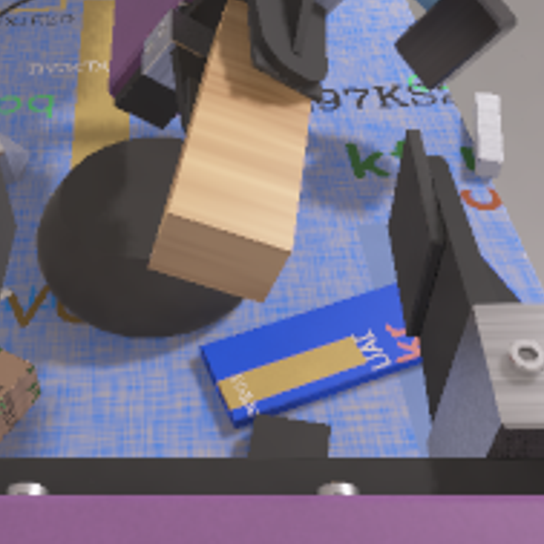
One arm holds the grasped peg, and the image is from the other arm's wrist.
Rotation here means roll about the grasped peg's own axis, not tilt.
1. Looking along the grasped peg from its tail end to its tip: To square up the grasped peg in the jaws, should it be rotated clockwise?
No

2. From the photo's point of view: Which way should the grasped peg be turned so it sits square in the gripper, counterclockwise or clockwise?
Clockwise

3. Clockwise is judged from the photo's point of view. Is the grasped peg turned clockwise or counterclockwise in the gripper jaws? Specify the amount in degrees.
19° counterclockwise

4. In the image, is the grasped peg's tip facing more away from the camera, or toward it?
Toward
